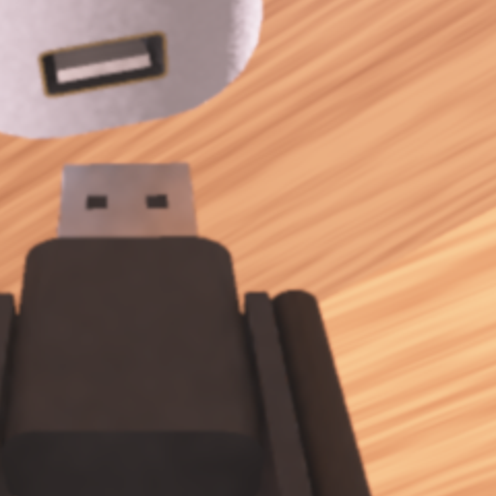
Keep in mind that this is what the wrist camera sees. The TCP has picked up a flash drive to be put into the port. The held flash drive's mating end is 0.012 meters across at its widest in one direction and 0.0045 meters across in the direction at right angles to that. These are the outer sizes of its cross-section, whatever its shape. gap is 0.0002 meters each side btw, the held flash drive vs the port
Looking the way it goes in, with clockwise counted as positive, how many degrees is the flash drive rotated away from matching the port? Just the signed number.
+4.1

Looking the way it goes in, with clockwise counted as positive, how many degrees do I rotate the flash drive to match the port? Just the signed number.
-4.1

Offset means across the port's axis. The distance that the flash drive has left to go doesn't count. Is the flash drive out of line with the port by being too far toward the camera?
No

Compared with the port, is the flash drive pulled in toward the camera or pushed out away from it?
Pushed out

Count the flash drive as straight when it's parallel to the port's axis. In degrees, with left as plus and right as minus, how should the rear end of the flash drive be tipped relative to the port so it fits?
-10.6°

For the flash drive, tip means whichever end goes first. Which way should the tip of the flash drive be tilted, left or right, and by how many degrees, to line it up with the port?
Left, 10.6 degrees

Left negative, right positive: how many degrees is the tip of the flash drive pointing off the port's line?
10.6°
